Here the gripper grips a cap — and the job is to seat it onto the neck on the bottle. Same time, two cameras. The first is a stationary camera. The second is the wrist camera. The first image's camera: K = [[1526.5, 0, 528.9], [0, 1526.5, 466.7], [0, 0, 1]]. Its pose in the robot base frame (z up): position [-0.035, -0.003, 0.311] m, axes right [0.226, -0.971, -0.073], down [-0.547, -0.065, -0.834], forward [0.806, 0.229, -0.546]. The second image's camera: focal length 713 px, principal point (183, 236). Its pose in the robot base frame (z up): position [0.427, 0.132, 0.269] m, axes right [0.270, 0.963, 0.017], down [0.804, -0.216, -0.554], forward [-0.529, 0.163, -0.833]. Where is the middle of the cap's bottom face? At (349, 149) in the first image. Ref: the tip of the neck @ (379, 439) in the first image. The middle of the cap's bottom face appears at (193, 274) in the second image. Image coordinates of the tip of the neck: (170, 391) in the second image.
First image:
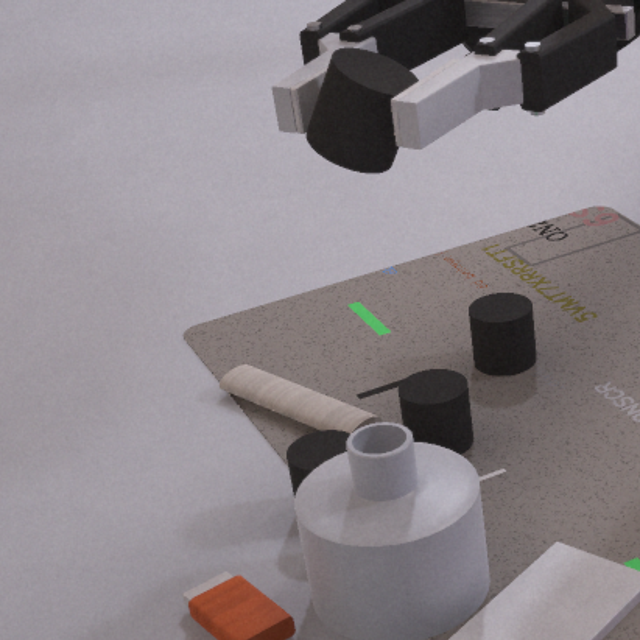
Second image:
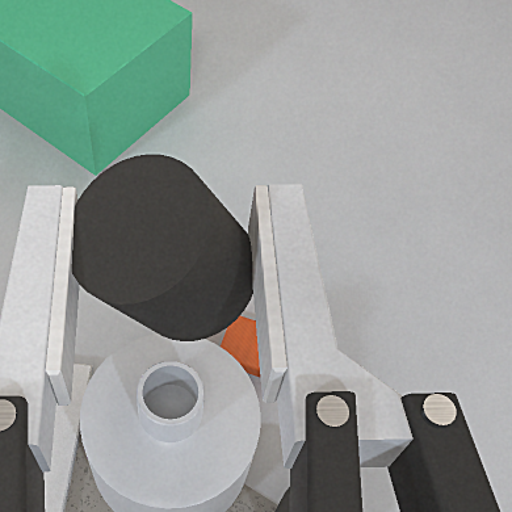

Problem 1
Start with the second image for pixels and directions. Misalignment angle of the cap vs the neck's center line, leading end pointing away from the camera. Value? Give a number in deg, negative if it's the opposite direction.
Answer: +11
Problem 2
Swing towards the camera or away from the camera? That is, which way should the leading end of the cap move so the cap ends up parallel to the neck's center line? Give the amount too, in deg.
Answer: towards, 11°
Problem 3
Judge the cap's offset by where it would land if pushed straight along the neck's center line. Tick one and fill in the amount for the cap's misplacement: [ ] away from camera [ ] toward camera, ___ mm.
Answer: Toward camera, 11.8 mm
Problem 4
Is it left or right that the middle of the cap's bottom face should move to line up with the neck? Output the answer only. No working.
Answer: left
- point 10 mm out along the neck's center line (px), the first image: (375, 412)
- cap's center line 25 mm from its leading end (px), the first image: (376, 72)
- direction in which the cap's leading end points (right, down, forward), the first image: [-0.37, 0.75, 0.55]
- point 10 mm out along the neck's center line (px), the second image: (170, 379)
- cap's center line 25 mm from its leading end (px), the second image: (135, 226)
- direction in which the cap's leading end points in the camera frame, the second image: [0.39, 0.36, 0.85]
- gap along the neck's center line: 91.4 mm
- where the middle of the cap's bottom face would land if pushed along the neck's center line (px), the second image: (184, 429)
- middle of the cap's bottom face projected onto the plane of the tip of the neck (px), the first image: (388, 418)
